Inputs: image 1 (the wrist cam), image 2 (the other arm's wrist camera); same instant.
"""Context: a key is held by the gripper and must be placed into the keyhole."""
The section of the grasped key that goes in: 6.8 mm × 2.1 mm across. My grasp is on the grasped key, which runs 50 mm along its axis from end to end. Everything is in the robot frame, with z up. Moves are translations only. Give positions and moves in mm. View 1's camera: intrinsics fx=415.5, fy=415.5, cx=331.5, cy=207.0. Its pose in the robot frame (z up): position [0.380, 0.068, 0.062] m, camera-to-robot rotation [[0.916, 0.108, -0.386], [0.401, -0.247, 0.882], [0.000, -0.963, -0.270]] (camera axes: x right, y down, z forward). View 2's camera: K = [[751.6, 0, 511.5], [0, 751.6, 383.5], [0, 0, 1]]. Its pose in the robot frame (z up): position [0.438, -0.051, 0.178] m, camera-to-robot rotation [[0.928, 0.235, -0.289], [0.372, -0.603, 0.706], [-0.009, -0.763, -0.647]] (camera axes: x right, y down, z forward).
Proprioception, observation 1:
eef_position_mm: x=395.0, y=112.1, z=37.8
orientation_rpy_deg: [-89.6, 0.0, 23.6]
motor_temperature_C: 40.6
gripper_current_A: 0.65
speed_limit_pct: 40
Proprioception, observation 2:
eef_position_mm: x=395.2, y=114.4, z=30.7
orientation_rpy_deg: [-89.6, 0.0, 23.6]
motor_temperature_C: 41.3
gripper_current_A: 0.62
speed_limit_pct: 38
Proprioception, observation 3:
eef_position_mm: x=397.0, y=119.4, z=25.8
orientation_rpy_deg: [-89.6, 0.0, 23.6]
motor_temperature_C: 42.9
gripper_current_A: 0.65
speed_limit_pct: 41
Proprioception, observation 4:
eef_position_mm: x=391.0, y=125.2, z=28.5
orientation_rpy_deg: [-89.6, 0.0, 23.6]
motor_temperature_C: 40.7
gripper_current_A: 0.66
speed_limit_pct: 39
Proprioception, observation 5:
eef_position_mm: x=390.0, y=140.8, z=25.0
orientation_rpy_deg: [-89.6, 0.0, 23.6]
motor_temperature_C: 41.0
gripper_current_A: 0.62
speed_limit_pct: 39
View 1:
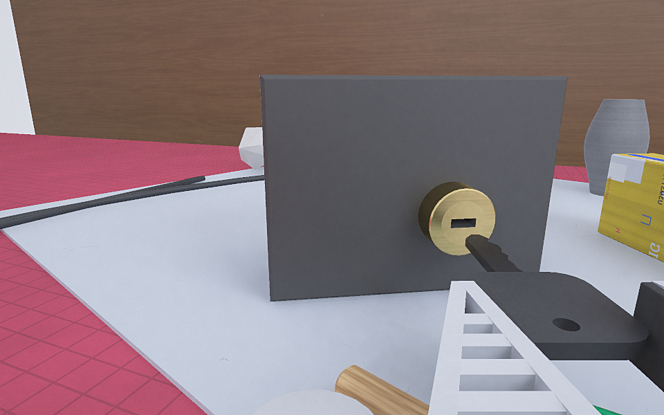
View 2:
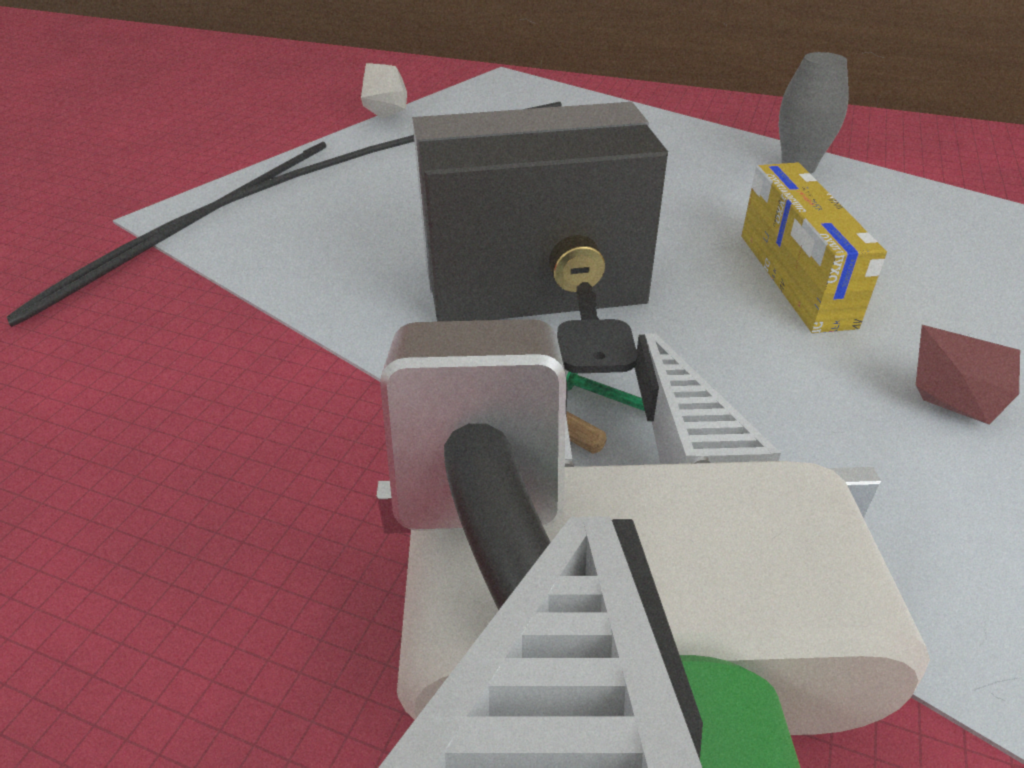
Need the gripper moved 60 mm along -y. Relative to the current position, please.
x=0.0, y=-60.0, z=0.0
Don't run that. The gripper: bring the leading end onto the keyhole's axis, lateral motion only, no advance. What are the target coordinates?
x=389.6, y=140.6, z=27.1
